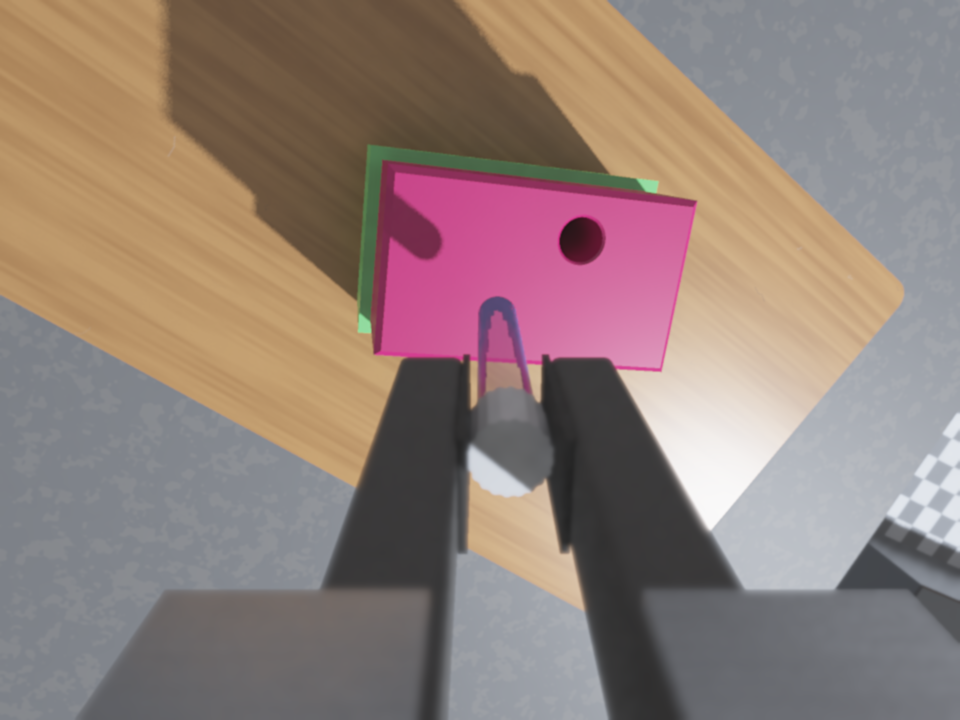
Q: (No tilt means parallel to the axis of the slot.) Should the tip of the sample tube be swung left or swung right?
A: It should be swung left.
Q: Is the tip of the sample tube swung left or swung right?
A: It's swung right.
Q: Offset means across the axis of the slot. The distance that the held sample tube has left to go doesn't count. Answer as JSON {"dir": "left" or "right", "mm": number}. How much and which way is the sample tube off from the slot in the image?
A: {"dir": "left", "mm": 28.7}
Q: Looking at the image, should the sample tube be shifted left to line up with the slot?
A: No
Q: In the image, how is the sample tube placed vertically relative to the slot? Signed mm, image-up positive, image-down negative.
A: -15.7 mm
